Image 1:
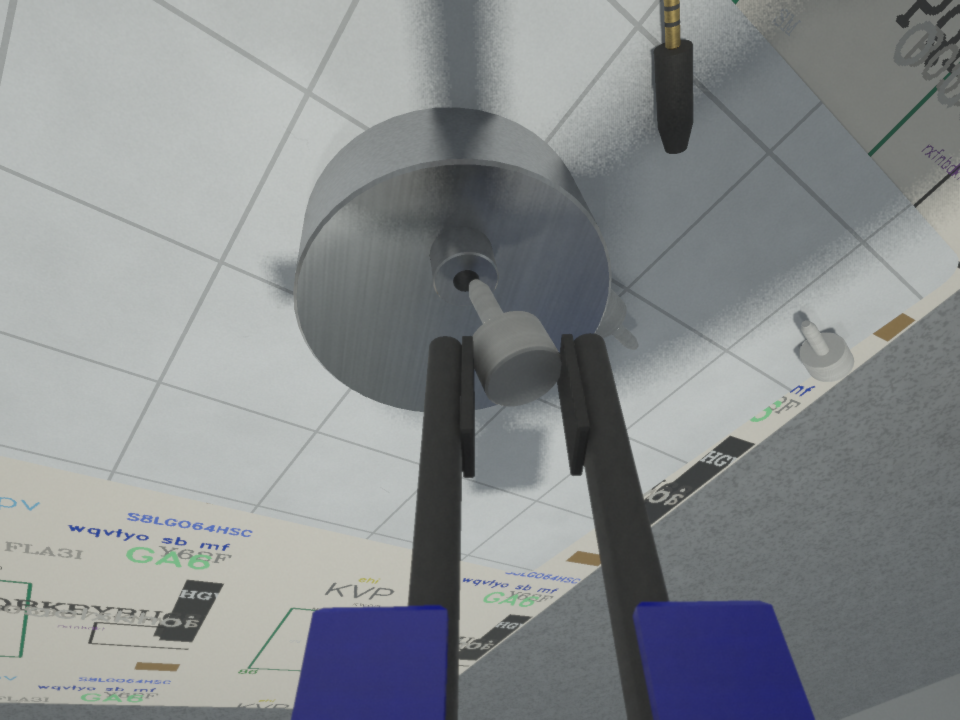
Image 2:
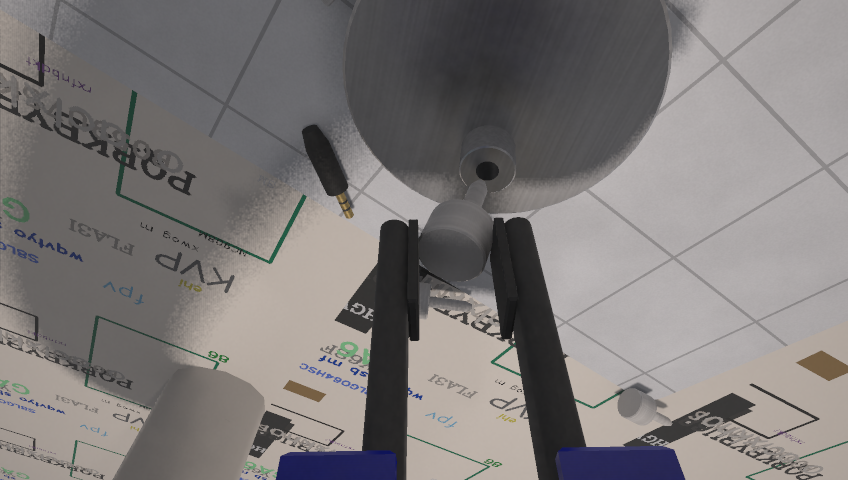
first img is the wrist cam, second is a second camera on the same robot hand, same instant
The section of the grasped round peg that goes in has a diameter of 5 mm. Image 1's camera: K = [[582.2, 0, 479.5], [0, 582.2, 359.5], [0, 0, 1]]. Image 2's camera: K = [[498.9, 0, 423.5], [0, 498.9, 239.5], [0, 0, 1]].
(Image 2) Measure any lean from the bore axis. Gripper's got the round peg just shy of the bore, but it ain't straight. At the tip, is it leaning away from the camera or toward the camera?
Away
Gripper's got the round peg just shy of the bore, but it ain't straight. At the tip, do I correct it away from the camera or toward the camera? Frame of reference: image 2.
Toward
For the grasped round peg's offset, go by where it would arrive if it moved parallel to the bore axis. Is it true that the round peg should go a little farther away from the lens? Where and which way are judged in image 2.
No
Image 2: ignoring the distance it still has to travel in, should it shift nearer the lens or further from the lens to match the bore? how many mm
nearer the lens, 2 mm
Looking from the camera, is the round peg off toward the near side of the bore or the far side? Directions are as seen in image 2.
Far side
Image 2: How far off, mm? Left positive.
2 mm
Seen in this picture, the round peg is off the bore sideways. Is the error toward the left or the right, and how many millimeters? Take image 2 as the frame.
Toward the left, 2 mm
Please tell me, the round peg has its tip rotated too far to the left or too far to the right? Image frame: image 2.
Too far to the right.
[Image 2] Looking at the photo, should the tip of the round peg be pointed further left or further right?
It should be pointed further left.
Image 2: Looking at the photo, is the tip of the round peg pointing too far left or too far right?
It's pointing too far right.
